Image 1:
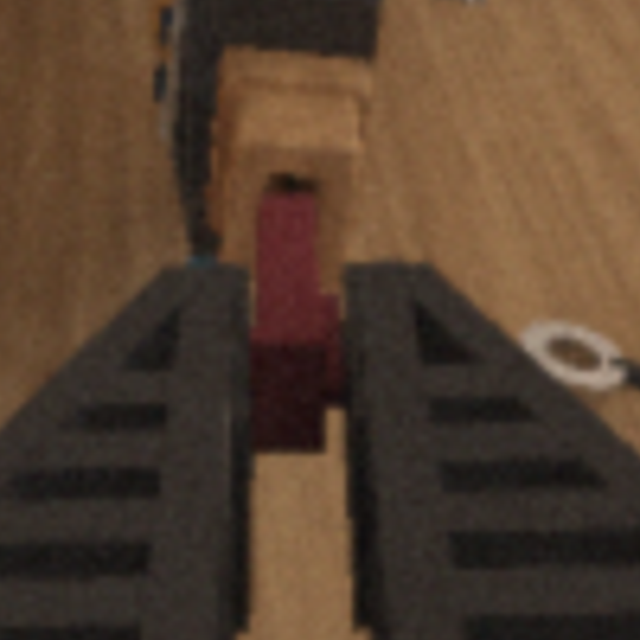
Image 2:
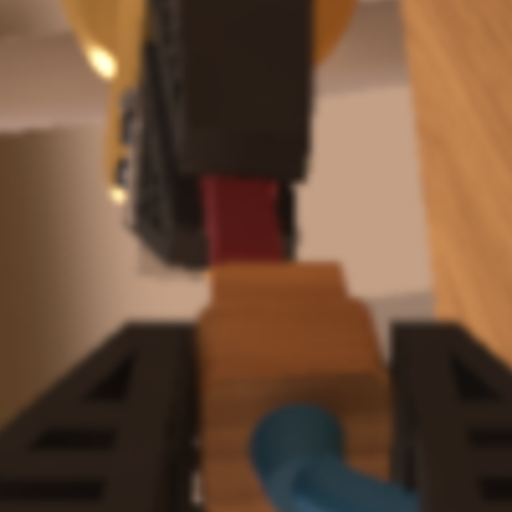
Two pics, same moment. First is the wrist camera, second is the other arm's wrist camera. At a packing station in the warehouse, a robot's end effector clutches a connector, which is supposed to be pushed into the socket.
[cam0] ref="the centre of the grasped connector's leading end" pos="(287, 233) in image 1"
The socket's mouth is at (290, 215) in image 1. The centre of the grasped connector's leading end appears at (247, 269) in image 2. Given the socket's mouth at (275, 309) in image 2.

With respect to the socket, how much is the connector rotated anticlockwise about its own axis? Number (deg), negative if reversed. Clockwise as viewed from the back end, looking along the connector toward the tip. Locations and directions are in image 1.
7
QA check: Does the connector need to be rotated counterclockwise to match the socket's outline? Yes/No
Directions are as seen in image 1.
No
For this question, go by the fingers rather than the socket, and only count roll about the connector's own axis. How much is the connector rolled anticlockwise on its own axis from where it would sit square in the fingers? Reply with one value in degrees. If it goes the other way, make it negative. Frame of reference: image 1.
0
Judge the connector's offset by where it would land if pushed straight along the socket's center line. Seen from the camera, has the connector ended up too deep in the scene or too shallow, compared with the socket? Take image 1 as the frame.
Too shallow
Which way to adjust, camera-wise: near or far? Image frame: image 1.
Far.
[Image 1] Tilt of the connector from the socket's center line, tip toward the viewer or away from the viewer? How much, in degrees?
0 deg
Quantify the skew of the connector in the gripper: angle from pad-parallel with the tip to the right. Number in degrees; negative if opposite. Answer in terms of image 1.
0
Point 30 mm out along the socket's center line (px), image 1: (294, 417)
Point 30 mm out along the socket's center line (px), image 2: (256, 189)
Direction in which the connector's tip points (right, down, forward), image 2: [0.10, 0.30, -0.95]
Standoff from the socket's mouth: 0.0078 m
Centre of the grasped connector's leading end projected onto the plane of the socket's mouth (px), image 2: (252, 305)
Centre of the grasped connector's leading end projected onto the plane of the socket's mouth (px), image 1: (286, 189)
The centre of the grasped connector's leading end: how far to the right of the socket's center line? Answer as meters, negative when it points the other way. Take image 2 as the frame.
-0.0022
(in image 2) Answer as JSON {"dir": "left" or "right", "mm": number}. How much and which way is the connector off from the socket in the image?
{"dir": "left", "mm": 2.2}
